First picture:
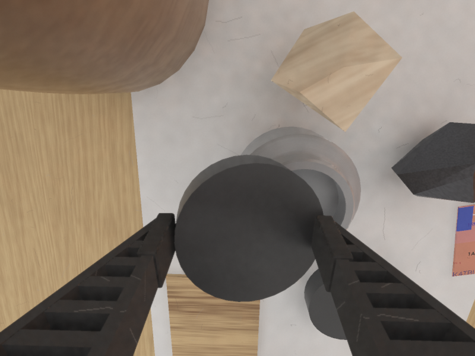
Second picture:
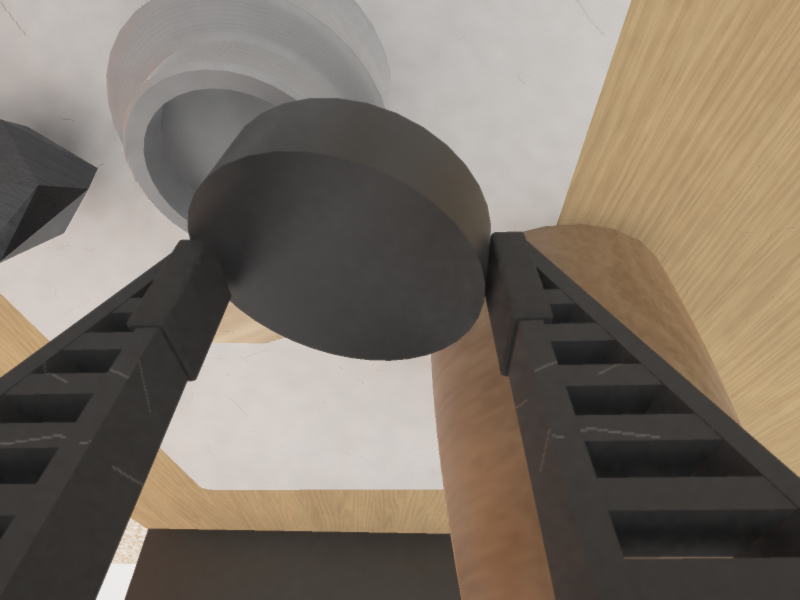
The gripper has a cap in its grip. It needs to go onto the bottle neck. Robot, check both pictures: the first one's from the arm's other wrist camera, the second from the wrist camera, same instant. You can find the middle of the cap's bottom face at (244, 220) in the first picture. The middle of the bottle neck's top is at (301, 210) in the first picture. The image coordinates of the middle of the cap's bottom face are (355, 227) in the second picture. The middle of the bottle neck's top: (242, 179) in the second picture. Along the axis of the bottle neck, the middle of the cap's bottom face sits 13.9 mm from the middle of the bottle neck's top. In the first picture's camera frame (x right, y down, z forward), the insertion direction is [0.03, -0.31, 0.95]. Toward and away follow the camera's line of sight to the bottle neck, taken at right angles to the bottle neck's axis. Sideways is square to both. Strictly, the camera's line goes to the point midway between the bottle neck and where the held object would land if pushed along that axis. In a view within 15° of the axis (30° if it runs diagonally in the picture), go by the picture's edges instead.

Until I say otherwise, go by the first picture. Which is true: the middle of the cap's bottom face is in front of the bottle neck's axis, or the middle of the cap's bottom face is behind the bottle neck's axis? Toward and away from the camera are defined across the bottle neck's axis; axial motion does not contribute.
in front

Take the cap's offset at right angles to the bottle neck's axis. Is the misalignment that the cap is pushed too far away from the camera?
No

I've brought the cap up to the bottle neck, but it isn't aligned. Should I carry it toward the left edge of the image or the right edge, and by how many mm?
The right edge, 23.8 mm

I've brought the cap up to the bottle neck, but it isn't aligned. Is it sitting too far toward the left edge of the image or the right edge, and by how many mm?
The left edge, 23.8 mm

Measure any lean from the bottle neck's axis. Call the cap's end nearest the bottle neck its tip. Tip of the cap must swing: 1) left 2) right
2

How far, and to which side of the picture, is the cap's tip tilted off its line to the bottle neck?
11° to the left
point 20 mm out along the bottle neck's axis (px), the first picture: (312, 234)
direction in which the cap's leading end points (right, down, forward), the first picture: [-0.16, -0.27, 0.95]
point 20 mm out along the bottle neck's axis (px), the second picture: (217, 242)
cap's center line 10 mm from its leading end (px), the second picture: (341, 263)
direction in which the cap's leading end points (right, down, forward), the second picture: [0.19, -0.77, 0.60]
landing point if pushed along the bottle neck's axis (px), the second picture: (359, 185)
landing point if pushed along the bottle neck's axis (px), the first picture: (244, 205)

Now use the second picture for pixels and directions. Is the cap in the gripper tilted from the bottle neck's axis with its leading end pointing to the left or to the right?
right

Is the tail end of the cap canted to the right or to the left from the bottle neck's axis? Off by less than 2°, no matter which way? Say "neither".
left
